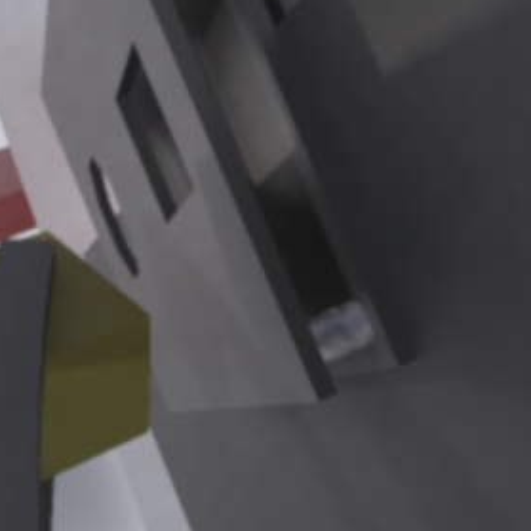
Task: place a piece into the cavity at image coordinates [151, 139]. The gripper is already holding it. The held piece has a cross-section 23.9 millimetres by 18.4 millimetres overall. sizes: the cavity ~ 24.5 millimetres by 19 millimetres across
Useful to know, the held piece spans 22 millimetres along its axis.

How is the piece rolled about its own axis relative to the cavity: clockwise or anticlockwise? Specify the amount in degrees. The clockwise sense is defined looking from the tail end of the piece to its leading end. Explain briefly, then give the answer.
Across its leading end, its midline runs from [98, 269] to [99, 383]
Matched to the cavity, that would run from [72, 263] to [126, 393]
So it's rolled about 44° clockwise
So: clockwise, 44°
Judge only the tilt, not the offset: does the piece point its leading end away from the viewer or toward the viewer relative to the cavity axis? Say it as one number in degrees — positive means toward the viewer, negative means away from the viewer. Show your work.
If it were straight, the piece would be seen about 84° from end-on
It's seen about 64° from end-on
Its tail end leans 84 - 64 = 20° toward the viewer, so its leading end points away from the viewer
So: -20
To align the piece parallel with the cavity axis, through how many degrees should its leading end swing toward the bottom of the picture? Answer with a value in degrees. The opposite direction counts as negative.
-2
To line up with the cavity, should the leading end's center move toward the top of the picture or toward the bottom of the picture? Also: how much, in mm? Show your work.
Leading end at [99, 328], cavity at [151, 139]
Gap along the axis ≈ 14.3 mm
Pushed straight in, it lands at [197, 288]
Its miss has a component of 155.3 px toward the bottom of the picture
Scale that way ≈ 7.67 px/mm
Offset = 155.3 / 7.67 = 20.2 mm
So: up, 20.2 mm
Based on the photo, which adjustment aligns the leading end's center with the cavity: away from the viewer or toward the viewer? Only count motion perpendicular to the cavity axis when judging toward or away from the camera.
toward
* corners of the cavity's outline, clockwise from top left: [132, 40], [194, 188], [166, 224], [114, 99]
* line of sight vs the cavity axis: 78°
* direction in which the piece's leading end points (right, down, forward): [0.81, -0.29, 0.51]
